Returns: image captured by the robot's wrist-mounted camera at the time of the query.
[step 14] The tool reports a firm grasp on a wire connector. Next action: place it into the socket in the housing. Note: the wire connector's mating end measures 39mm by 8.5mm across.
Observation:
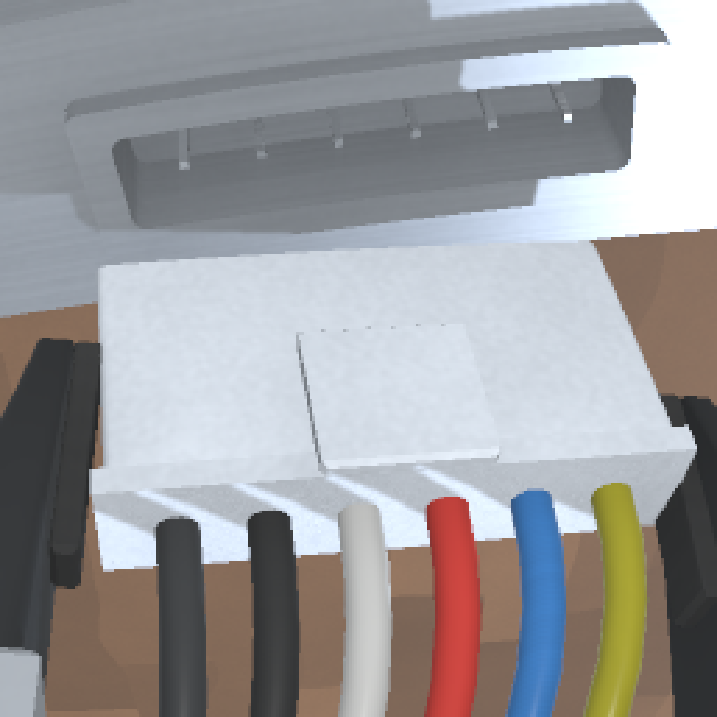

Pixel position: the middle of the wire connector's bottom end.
(350, 287)
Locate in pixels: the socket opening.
(380, 150)
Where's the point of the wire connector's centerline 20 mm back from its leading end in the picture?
(399, 495)
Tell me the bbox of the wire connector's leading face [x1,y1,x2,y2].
[95, 237, 595, 341]
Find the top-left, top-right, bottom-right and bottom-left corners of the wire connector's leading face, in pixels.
(95, 263), (595, 237), (572, 313), (104, 341)
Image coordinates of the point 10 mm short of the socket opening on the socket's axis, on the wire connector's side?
(399, 239)
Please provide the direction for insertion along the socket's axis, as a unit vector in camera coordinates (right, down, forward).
[0.02, -0.81, 0.58]
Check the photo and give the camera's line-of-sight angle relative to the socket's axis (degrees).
39°
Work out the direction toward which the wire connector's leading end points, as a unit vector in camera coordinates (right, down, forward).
[-0.05, -0.80, 0.59]
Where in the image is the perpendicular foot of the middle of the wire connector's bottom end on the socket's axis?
(389, 193)
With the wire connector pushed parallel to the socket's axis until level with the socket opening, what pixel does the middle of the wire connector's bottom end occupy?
(343, 243)
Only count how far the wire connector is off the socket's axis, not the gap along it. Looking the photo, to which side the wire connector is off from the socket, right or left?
Left
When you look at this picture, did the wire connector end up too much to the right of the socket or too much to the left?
left
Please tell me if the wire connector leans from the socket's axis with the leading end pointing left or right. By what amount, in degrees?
left, 4°
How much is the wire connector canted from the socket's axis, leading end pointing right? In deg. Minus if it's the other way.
-4
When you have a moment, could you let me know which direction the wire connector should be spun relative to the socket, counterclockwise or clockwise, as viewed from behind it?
Counterclockwise
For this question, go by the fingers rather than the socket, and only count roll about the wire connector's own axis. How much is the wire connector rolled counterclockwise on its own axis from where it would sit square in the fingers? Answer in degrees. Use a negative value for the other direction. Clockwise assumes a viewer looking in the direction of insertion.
6
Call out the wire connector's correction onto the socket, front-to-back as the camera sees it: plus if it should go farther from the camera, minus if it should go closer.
-8.8 mm
